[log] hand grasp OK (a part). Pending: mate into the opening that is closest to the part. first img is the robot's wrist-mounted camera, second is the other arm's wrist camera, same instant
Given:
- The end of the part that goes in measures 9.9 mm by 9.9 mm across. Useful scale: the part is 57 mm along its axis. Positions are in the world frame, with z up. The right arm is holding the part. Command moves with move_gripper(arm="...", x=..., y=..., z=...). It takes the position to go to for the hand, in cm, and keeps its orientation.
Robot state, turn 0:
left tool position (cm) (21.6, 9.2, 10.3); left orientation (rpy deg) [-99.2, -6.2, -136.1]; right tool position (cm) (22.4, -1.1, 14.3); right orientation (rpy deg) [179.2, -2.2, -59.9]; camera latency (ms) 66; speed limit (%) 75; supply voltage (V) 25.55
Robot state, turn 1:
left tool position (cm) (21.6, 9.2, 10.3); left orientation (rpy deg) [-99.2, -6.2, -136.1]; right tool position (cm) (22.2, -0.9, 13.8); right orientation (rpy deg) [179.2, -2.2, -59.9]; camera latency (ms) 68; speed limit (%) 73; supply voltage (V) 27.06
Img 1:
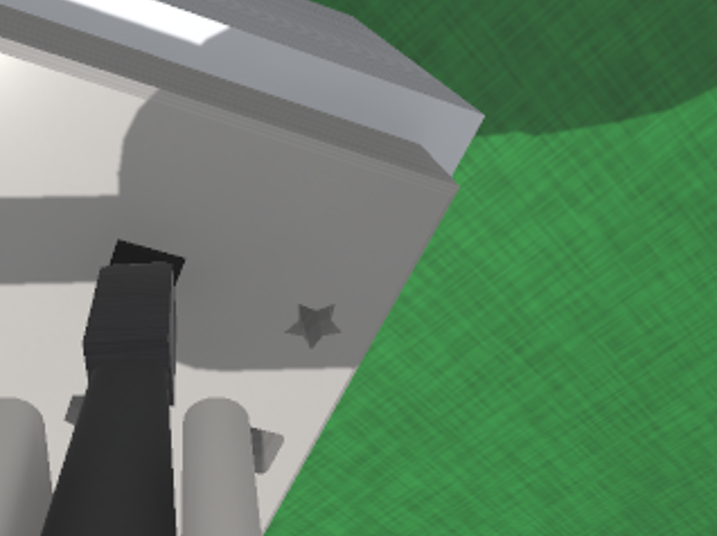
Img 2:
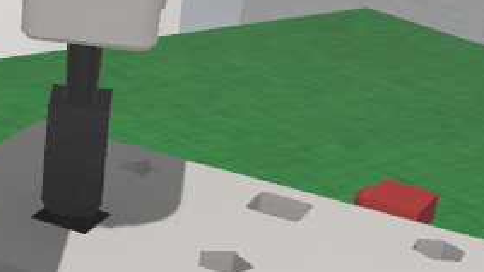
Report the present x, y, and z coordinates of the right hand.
(22.2, -0.9, 13.8)
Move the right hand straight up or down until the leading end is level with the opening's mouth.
move_gripper(arm="right", x=22.2, y=-0.9, z=13.6)
